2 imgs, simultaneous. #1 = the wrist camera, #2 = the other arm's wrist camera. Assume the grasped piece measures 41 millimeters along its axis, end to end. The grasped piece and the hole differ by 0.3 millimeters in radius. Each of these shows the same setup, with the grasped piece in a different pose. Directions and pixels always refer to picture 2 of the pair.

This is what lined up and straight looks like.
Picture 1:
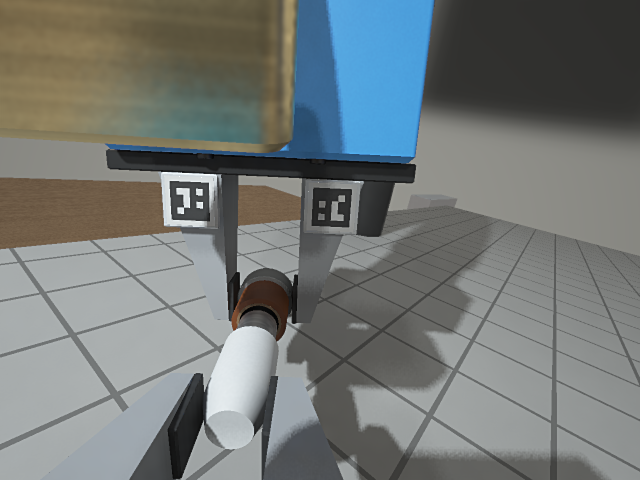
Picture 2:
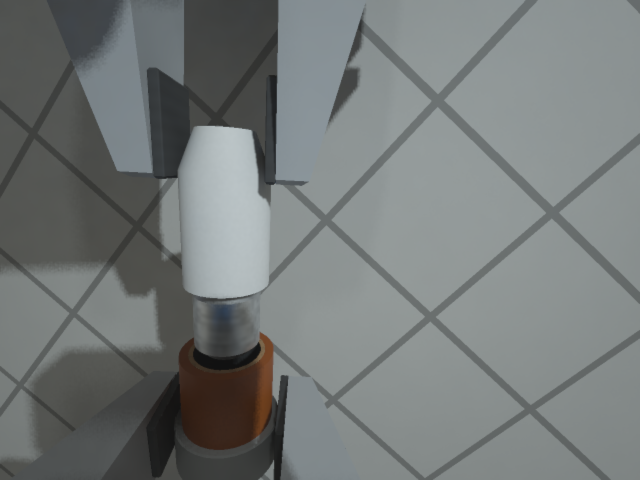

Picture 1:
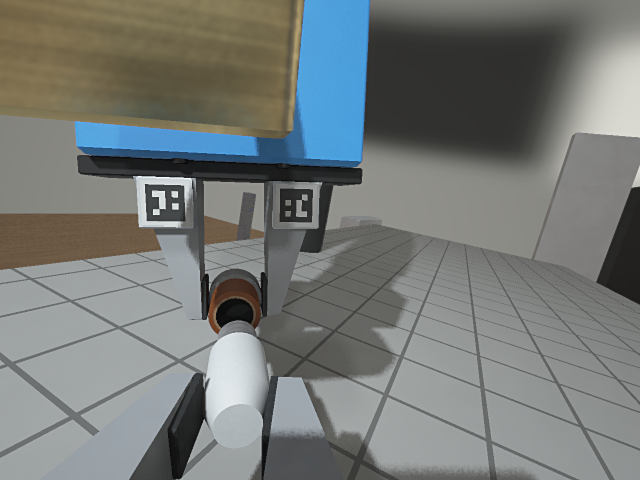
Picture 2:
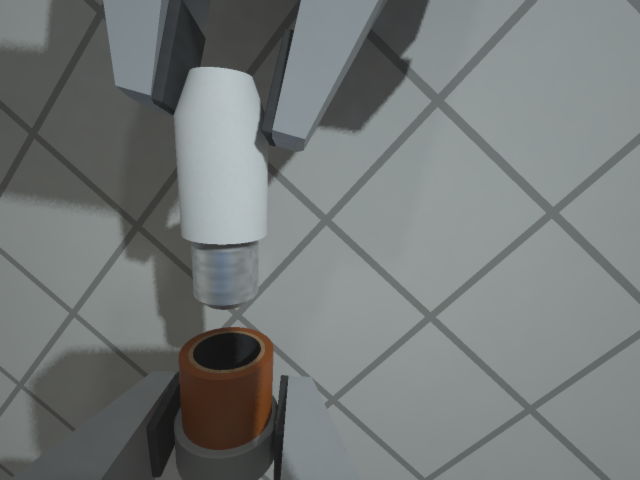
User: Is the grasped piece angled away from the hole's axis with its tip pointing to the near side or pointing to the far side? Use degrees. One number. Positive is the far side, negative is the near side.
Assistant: 2
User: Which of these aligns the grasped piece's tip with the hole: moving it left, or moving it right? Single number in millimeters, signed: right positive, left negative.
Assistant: 0.1
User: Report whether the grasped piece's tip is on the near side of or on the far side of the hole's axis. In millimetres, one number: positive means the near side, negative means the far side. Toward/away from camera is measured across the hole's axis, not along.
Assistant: -3.2
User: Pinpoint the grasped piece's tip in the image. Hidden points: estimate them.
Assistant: (227, 299)
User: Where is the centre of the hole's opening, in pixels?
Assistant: (227, 349)

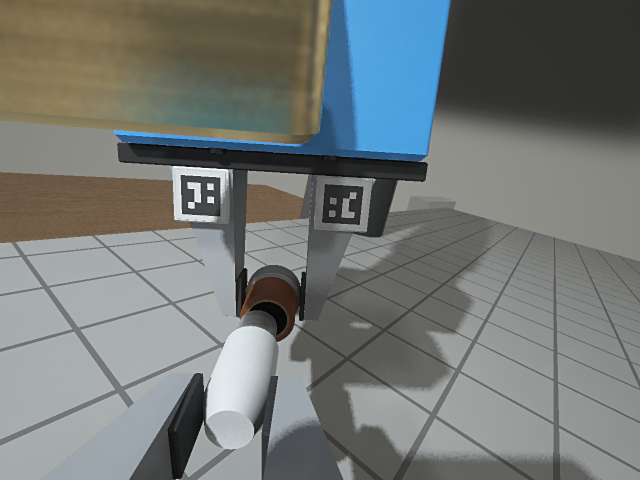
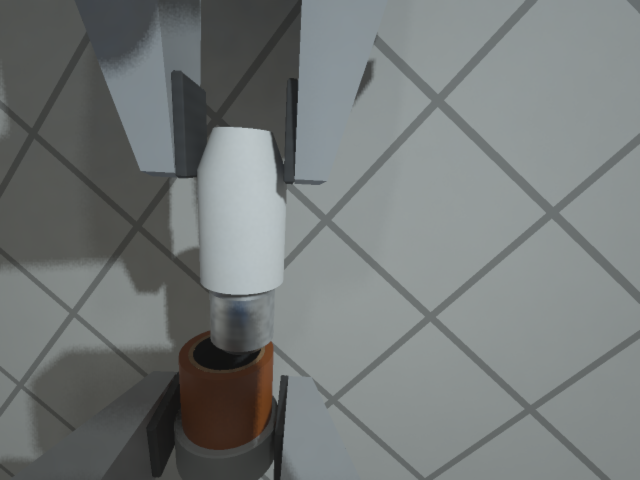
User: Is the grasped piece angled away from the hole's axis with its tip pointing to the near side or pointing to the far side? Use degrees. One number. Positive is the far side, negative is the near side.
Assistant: 0
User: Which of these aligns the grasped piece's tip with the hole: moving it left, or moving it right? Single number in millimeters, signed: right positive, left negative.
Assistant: -3.0
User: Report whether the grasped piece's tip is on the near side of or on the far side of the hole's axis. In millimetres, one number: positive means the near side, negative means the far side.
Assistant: -0.9
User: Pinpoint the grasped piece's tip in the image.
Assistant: (242, 342)
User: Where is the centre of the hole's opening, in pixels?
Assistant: (227, 349)

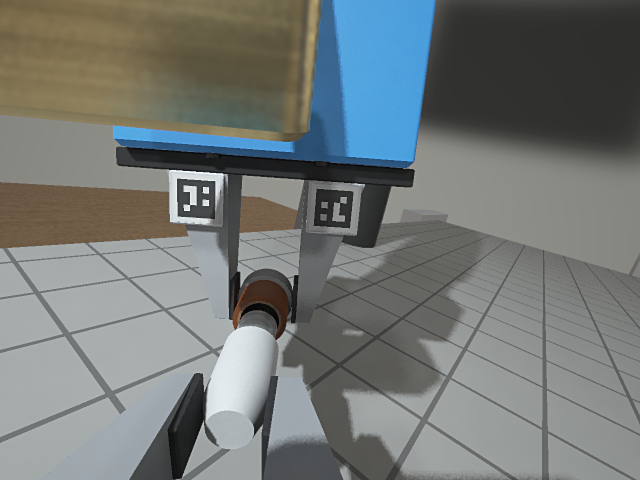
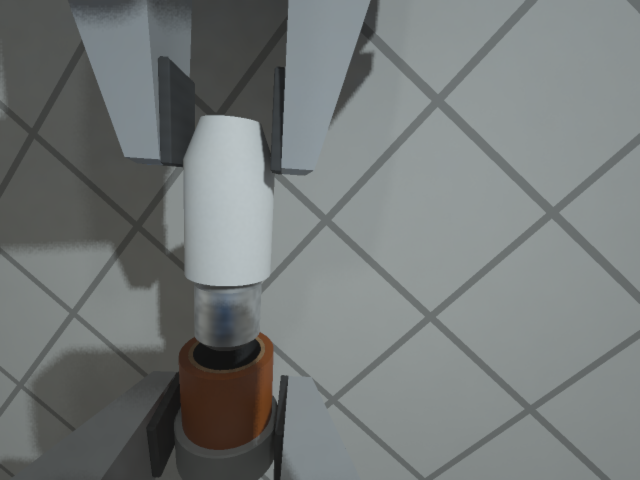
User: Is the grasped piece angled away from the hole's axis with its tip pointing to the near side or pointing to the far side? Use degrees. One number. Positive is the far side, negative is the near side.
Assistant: -2
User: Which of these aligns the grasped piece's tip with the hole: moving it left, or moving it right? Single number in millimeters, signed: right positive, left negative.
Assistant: 0.0
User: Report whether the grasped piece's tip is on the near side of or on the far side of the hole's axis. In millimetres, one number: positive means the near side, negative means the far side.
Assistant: 0.0
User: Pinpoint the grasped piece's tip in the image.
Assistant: (227, 339)
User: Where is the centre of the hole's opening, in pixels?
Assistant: (227, 349)

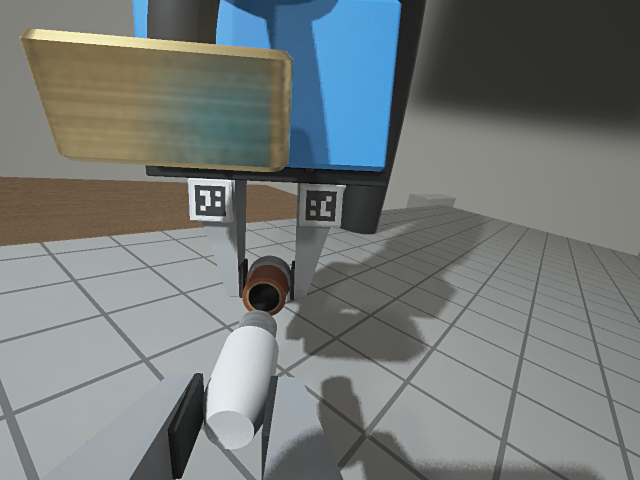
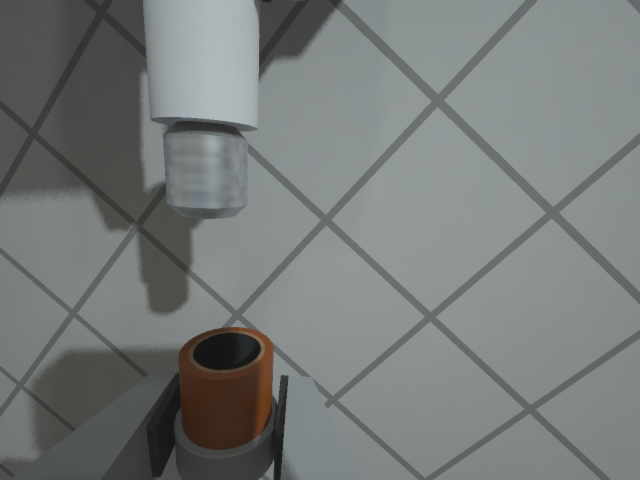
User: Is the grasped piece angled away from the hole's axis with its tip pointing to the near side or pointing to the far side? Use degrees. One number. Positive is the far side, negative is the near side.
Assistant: 0
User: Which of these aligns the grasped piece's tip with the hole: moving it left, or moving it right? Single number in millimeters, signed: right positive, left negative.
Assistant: 3.0
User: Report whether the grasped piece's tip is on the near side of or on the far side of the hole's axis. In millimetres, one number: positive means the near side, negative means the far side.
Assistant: 3.7
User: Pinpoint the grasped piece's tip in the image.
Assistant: (208, 214)
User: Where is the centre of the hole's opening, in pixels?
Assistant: (227, 349)

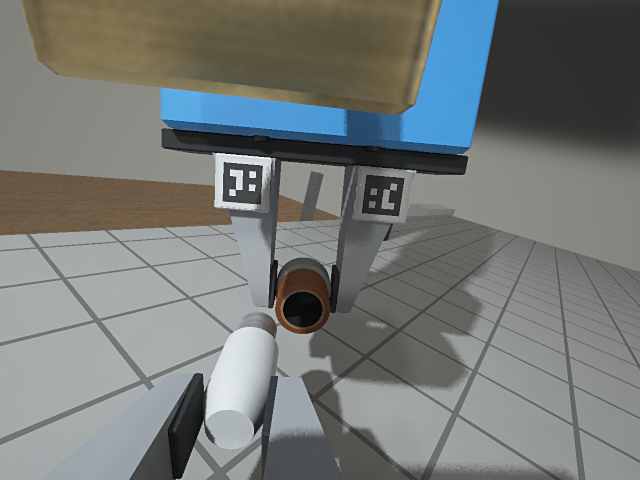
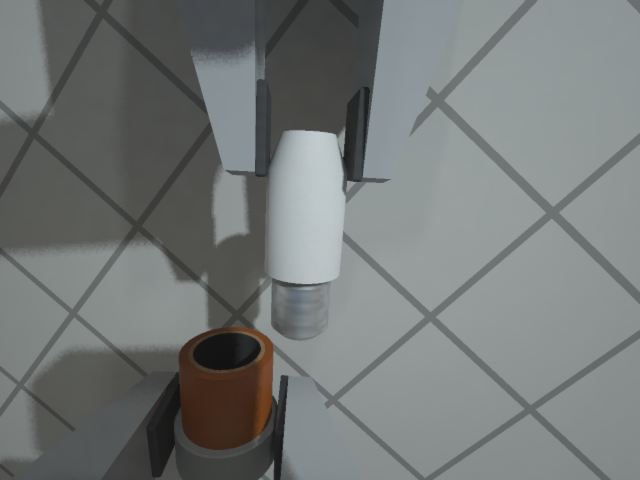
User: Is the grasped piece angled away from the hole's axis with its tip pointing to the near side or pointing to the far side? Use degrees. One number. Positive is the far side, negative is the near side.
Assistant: 0
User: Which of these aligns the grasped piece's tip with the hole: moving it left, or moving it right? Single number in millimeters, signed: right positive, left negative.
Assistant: -14.8
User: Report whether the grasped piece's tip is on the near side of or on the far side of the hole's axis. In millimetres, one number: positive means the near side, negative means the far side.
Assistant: -4.8
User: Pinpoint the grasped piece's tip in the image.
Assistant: (299, 330)
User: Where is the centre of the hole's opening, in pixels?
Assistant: (227, 349)
